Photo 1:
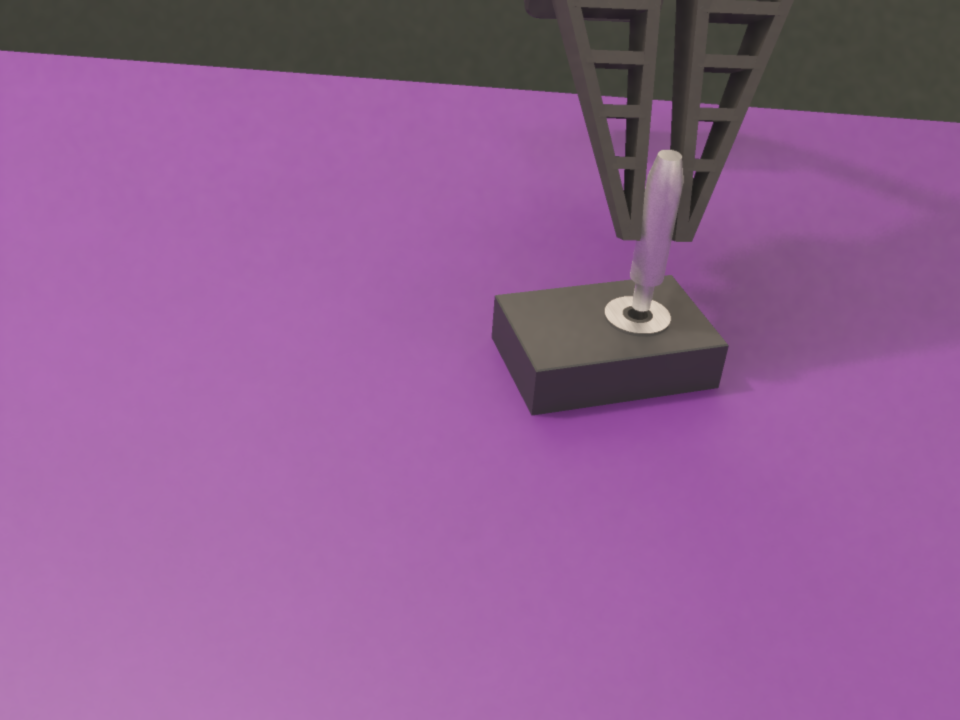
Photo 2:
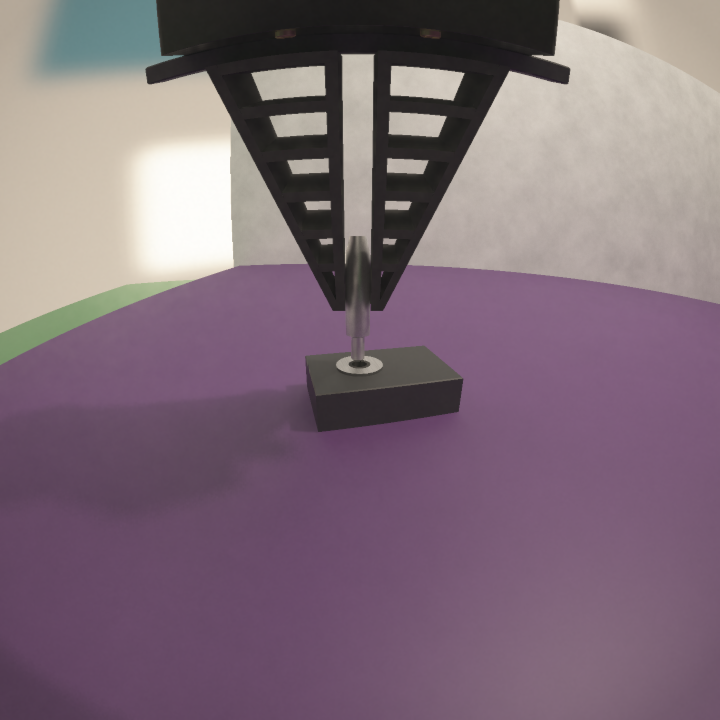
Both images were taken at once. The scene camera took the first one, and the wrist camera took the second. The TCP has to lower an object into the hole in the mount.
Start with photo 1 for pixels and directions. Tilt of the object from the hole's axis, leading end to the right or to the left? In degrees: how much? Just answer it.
left, 1°
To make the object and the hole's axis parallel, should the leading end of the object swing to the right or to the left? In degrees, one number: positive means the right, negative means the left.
1
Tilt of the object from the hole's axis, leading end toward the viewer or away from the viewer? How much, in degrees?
away, 2°
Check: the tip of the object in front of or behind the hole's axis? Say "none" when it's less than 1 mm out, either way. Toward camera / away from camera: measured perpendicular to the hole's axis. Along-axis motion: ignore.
none
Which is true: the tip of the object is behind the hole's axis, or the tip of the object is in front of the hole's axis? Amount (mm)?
behind, 0.5 mm
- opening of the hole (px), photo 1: [637, 314]
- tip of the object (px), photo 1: [640, 307]
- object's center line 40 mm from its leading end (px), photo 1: [663, 188]
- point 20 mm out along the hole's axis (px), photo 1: [647, 255]
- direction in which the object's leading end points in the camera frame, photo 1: [-0.06, 0.78, 0.63]
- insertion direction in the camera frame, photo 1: [-0.06, 0.80, 0.59]
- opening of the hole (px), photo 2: [359, 364]
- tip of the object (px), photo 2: [357, 359]
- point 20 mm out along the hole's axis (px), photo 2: [359, 317]
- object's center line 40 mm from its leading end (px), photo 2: [357, 261]
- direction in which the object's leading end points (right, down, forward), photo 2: [0.00, 0.95, 0.33]
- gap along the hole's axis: 2.1 mm
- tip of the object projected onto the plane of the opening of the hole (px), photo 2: [357, 364]
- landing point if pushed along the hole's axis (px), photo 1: [639, 313]
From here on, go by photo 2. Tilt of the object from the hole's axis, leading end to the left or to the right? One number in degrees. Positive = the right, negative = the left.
0
